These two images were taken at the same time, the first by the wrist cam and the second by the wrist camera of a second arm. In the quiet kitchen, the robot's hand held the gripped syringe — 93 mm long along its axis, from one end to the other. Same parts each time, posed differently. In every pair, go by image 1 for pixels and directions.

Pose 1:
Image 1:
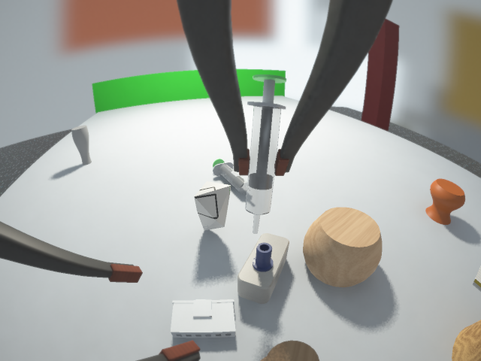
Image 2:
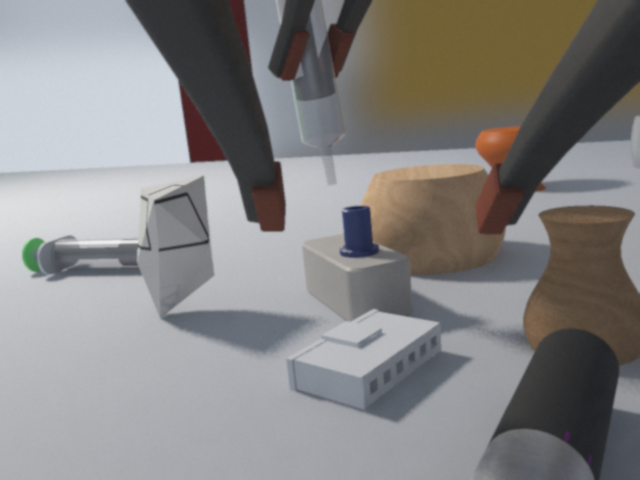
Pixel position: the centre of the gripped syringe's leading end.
(255,232)
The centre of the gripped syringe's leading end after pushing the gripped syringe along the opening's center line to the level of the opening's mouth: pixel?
(254,242)
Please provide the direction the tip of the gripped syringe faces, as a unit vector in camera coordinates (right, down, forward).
[-0.07, 0.95, 0.29]
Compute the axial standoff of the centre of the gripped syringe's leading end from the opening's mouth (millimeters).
9

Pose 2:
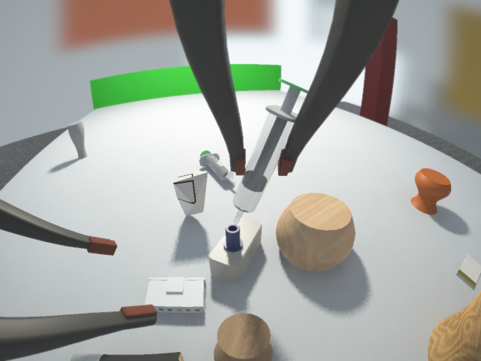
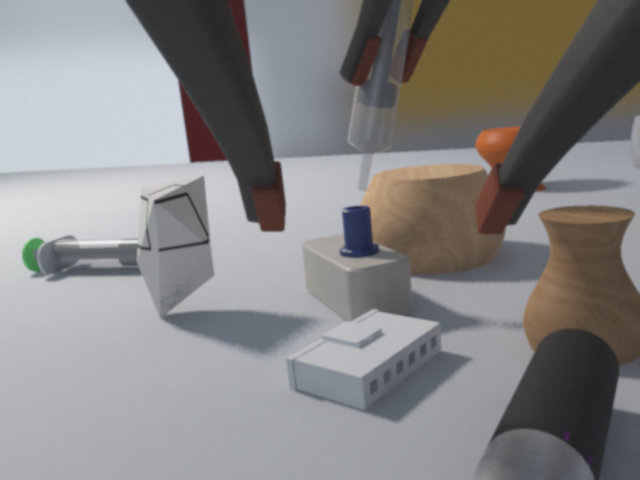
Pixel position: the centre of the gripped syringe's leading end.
(235,223)
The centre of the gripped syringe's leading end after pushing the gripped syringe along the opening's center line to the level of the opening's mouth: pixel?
(235,229)
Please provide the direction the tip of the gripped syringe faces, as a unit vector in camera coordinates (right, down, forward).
[-0.34, 0.82, 0.47]
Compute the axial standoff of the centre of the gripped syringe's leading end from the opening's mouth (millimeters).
6

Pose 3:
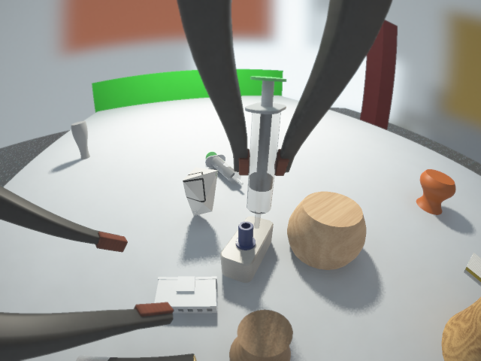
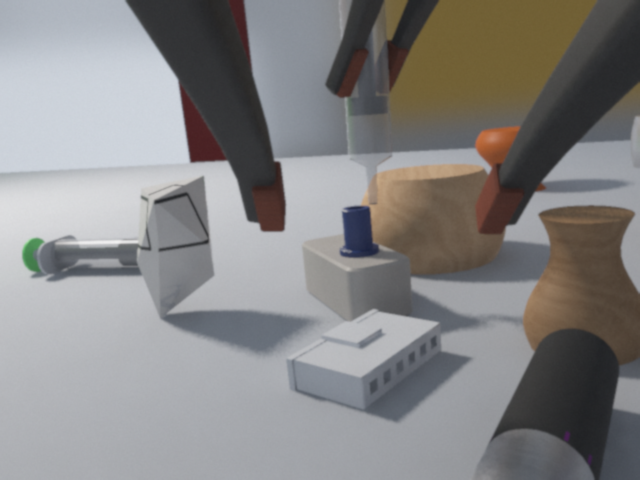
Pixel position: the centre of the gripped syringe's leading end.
(256,227)
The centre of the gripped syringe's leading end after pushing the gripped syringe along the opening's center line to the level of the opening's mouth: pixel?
(256,227)
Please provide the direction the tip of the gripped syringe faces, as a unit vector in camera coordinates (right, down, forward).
[-0.04, 0.89, 0.46]
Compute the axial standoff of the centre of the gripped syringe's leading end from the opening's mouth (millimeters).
0

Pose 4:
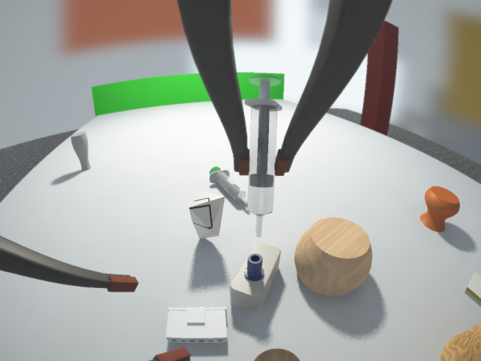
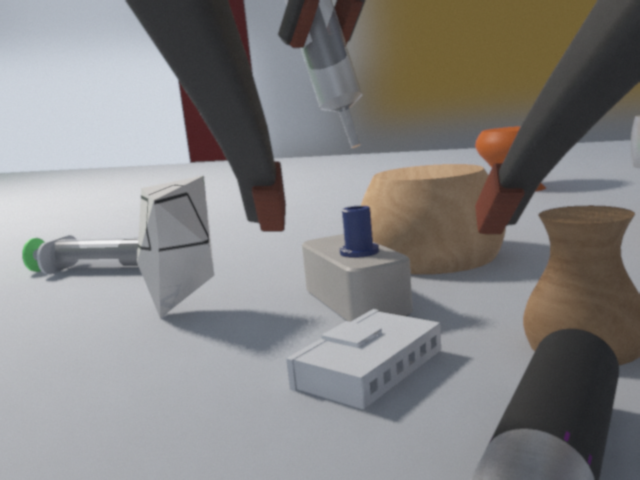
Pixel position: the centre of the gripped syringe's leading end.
(258,236)
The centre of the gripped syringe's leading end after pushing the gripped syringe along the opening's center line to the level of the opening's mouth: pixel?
(256,260)
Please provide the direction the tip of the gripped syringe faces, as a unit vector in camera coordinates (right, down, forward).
[-0.03, 0.99, 0.14]
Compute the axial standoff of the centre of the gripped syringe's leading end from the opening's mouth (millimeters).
21

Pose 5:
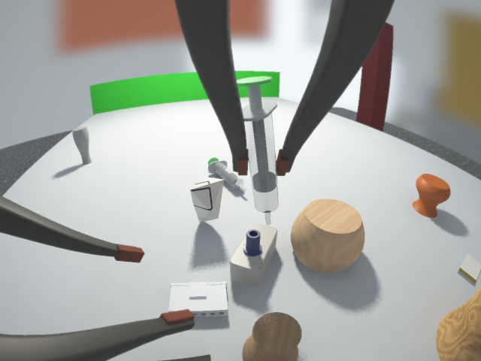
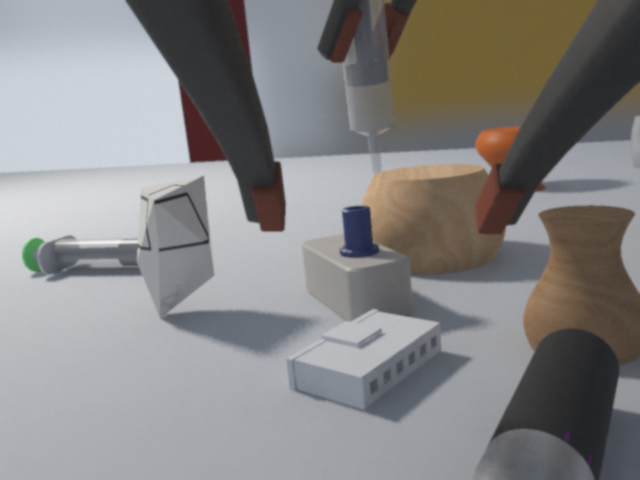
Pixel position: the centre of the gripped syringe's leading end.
(268,223)
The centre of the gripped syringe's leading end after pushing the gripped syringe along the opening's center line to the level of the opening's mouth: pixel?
(267,235)
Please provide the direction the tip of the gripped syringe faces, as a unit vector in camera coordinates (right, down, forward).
[0.14, 0.83, 0.54]
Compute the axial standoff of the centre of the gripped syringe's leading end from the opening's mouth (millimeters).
11

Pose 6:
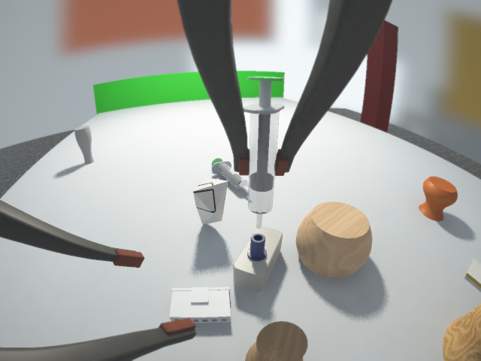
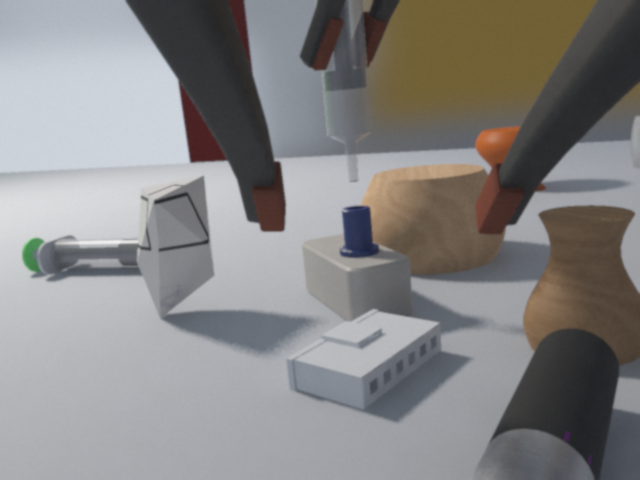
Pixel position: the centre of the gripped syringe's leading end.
(258,227)
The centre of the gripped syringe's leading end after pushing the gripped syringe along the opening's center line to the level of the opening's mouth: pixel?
(258,237)
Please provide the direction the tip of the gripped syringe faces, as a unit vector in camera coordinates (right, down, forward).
[-0.01, 0.89, 0.46]
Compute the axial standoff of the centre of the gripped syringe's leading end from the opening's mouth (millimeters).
9
